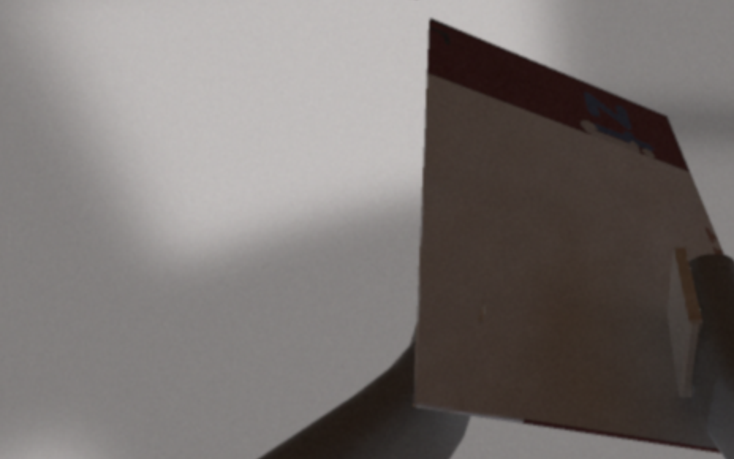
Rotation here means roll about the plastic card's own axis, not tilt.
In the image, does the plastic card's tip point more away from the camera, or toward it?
Away
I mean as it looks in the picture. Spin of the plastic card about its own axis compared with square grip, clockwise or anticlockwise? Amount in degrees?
Clockwise, 28°
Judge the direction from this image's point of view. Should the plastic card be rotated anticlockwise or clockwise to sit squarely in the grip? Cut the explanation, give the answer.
Anticlockwise
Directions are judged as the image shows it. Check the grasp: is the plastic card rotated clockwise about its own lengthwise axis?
Yes
